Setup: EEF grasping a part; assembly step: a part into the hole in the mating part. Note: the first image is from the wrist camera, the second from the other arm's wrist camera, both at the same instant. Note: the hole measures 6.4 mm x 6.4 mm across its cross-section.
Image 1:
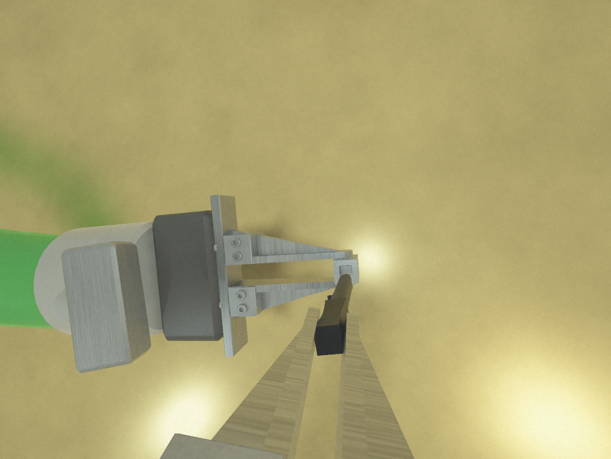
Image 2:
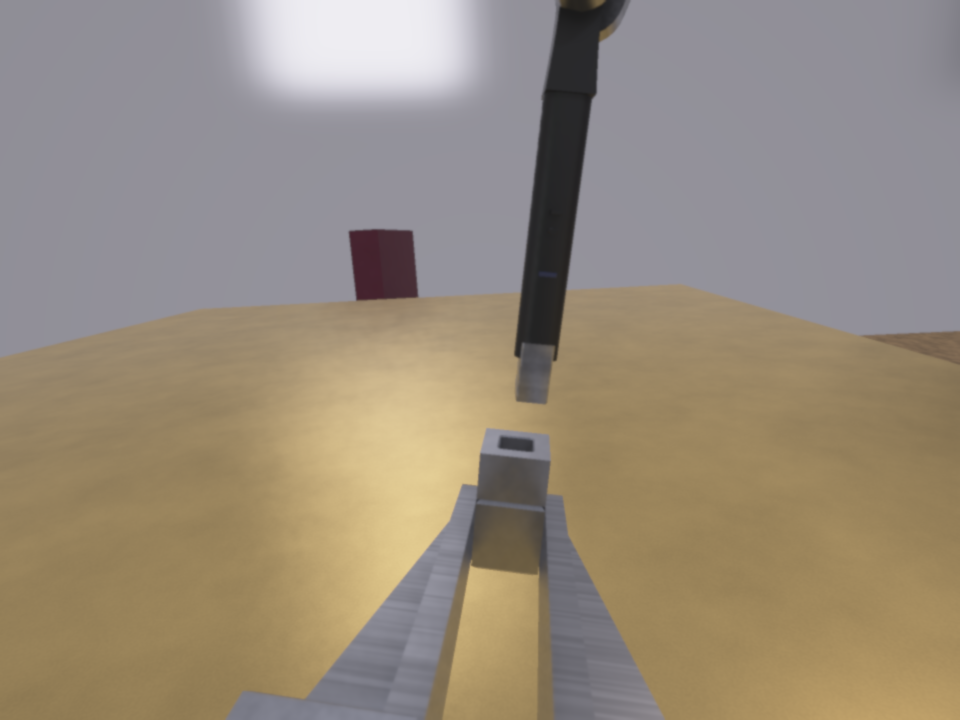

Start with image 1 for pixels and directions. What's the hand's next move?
Turn the part 5.0° clockwise, as seen from its back end. Move the part 1.3 mm to the left and 1.7 mm toward the top of the picture. Then guide it straight in.
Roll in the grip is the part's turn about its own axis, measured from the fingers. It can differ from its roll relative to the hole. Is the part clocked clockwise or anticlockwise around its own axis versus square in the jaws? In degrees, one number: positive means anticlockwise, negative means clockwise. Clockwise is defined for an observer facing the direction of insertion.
16.7
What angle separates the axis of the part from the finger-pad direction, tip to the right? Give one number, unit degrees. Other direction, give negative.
3.9
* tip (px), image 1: (347, 278)
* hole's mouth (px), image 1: (345, 272)
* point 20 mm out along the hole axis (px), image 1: (343, 279)
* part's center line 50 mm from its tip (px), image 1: (337, 308)
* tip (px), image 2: (530, 398)
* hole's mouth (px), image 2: (516, 443)
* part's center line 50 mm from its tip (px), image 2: (566, 107)
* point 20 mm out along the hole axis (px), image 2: (526, 339)
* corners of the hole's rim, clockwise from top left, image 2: (500, 435), (533, 438), (533, 452), (498, 448)
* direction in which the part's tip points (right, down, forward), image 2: [-0.09, 0.96, 0.26]
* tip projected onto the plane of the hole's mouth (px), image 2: (525, 441)
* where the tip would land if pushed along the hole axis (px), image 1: (348, 275)
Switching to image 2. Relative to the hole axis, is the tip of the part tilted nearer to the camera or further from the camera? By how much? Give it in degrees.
further, 0.9°
